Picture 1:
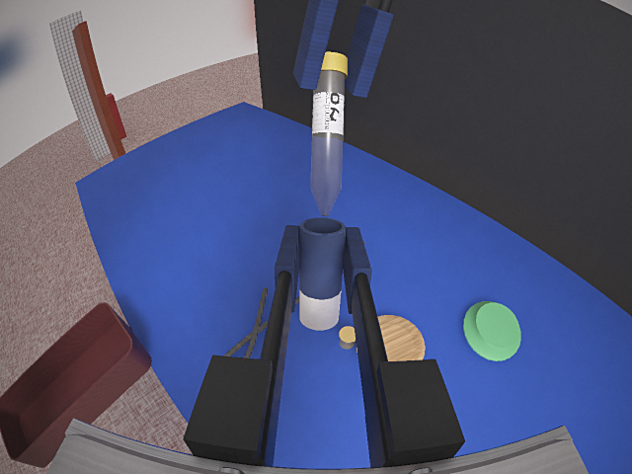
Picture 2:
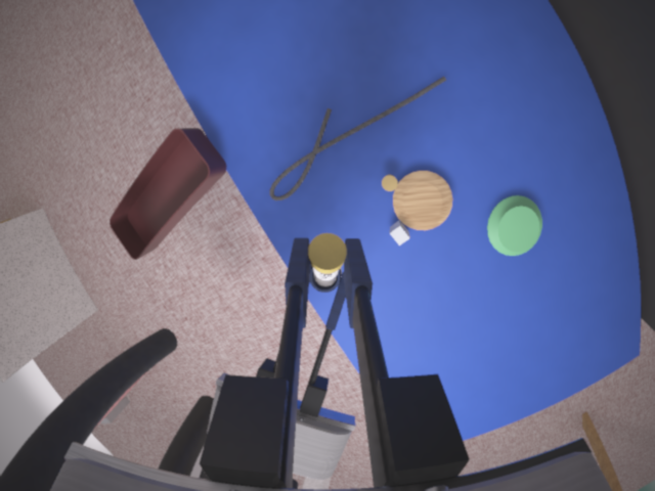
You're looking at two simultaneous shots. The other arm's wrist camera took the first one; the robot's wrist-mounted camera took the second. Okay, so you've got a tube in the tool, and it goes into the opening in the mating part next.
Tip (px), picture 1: [324, 215]
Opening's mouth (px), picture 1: [322, 225]
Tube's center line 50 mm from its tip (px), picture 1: [328, 113]
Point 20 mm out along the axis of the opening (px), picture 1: [324, 185]
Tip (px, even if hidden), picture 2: [325, 278]
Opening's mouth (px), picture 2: [324, 277]
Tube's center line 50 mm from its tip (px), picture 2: [326, 264]
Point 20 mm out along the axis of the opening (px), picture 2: [322, 280]
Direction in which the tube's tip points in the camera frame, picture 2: [-0.02, 0.26, 0.96]
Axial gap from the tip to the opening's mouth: 5.1 mm
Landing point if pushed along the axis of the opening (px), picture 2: [325, 277]
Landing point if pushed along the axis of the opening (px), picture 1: [324, 225]

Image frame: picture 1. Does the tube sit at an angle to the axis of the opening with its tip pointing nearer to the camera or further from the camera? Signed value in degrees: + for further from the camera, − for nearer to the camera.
-15.4

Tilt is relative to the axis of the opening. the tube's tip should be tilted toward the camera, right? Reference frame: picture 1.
no

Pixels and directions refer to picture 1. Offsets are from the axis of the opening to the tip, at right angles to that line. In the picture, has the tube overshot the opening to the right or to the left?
It has overshot to the right.
